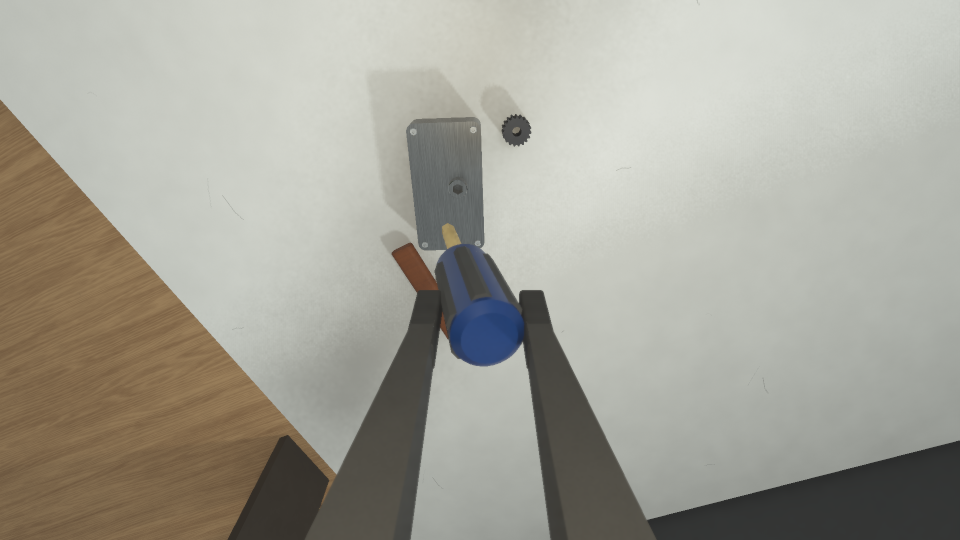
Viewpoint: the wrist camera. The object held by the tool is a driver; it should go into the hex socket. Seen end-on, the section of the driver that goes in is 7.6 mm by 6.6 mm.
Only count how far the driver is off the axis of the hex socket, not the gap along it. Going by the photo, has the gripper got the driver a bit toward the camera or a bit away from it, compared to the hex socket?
A bit toward the camera, 2.9 mm.
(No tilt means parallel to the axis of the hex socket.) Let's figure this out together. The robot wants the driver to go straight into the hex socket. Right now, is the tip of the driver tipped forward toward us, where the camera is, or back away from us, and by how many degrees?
Back away from us, 7 degrees.
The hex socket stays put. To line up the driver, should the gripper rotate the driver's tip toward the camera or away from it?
Rotate the tip 7° toward the camera.
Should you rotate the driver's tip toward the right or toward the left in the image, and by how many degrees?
Toward the right, 9°
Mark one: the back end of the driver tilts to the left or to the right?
right
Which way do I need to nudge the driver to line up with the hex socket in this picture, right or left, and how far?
Right, 2.0 mm
